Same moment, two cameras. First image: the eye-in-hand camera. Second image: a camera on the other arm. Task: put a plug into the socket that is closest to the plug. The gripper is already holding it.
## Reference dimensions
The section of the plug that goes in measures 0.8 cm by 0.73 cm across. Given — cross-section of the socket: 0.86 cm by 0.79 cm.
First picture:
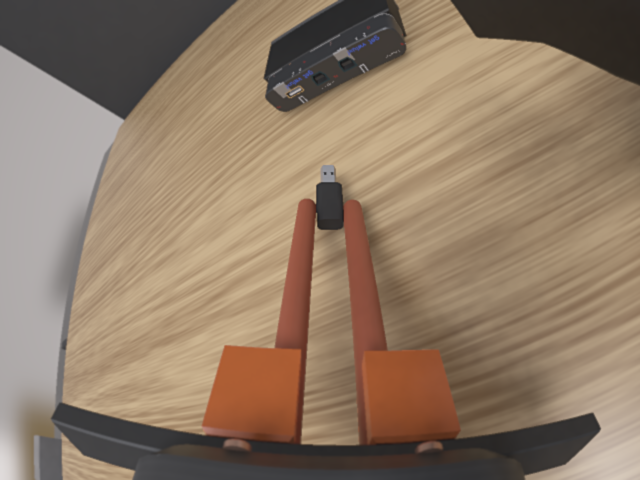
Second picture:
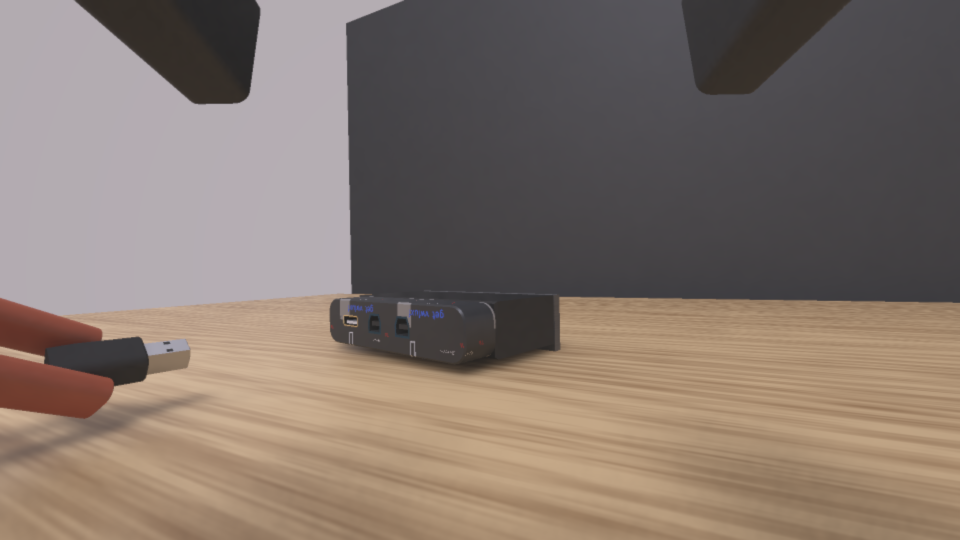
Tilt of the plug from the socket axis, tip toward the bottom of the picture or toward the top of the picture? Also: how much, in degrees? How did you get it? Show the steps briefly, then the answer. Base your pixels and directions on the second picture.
Tip at [186, 351]
20 mm back along its center line: [109, 363]
If it were straight, that would be at [108, 362]
The difference has a component of 0.8 px toward the bottom of the picture
At about 3.31 px/mm, that's 0.8 / 3.31 = 0.2 mm
Its back end leans asin(0.2 / 20) = 1° that way, so its tip points toward the top of the picture
Final answer: up, 1 degree
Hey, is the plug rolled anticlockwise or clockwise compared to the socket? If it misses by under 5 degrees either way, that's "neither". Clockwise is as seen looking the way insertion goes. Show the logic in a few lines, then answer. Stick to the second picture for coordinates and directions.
Across its tip, its midline runs from [182, 344] to [190, 360]
Matched to the socket, that would run from [182, 350] to [190, 353]
So it's rolled about 36° clockwise
Final answer: clockwise
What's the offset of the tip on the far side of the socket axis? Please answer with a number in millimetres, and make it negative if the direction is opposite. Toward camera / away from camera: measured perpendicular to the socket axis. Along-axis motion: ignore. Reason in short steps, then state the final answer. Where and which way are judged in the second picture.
The second picture: tip at [186, 351], socket at [374, 323]
The first picture: tip at [328, 169], socket at [319, 78]
Let g be the gap along the axis, d the offset away from the second picture's camera, and s the offset downward in the second picture
s ≈ 1.3 mm
In the second picture it looks 62.8 mm out along the axis: 0.82 g + 0.57 d = 62.8
In the first picture it looks 6.0 mm across the axis (right is positive): -0.69 d + 0.72 s = 6.0
Solving: g = 81.7 mm, d = -7.3 mm
Final answer: -7.3
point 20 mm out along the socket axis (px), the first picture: [318, 97]
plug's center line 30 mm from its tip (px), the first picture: [330, 218]
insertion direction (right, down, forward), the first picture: [0.03, -0.91, 0.42]
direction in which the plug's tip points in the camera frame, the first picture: [-0.01, -0.89, 0.45]
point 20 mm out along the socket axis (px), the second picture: [338, 328]
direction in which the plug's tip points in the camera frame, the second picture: [0.62, -0.02, 0.79]
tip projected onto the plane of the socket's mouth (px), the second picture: [383, 325]
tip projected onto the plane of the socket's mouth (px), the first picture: [328, 73]
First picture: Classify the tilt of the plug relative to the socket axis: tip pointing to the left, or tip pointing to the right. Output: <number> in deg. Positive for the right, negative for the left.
-3
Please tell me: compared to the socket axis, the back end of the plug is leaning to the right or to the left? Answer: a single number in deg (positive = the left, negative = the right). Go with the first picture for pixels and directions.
-3
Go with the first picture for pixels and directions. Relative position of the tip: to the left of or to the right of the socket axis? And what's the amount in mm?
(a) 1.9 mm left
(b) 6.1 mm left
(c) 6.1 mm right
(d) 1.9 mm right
c
